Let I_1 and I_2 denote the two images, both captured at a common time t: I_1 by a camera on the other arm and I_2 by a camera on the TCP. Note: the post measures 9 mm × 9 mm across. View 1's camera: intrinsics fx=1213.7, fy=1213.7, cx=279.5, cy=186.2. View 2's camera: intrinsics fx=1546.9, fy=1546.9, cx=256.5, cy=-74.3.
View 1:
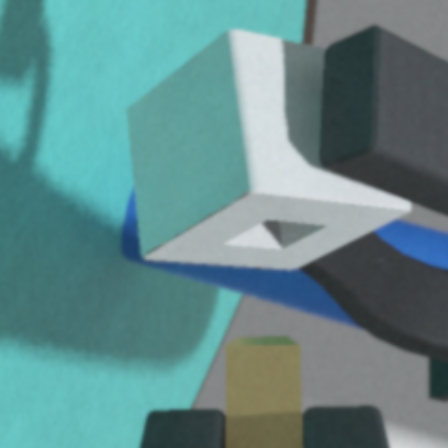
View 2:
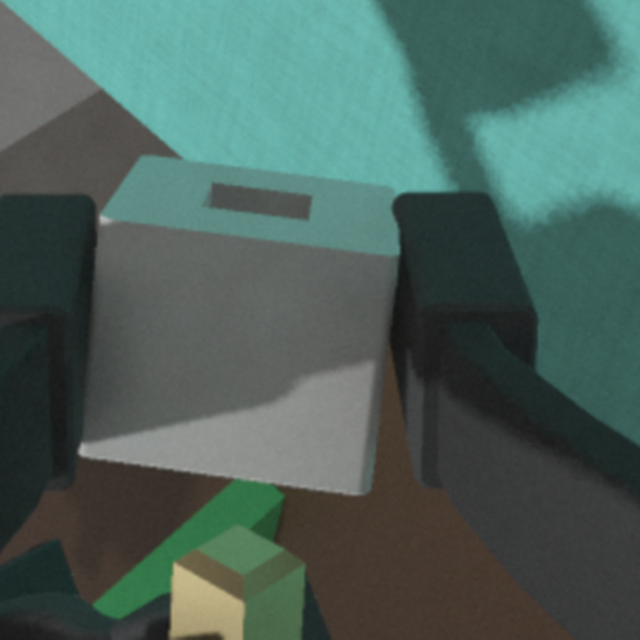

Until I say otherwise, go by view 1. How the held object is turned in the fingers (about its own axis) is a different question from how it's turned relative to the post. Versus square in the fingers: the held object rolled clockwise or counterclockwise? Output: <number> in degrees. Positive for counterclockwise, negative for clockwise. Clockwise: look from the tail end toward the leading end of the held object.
-5

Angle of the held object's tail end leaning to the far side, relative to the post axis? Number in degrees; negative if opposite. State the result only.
-1

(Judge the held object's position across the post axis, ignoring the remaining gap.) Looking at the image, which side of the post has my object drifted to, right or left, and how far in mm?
Right, 2 mm

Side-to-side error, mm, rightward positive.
2 mm

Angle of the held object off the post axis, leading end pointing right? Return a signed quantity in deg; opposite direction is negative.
7

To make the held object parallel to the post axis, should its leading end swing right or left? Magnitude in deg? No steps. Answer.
left, 7°
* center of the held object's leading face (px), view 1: (275, 235)
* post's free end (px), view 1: (262, 342)
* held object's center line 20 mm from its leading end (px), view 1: (254, 93)
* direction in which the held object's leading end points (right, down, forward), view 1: [0.14, 0.93, -0.33]
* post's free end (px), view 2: (240, 549)
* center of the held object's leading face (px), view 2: (233, 420)
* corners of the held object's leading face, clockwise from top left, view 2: (120, 355), (370, 389), (370, 498), (72, 456)
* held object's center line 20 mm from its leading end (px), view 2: (257, 210)
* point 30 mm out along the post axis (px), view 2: (255, 252)
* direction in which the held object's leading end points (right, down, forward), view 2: [-0.11, 0.99, 0.07]
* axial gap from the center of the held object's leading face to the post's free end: 14 mm
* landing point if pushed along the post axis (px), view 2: (226, 556)
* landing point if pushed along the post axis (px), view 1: (277, 341)

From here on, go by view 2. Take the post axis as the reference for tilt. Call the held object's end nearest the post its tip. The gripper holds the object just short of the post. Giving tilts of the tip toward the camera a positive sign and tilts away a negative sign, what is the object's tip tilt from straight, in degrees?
+6°
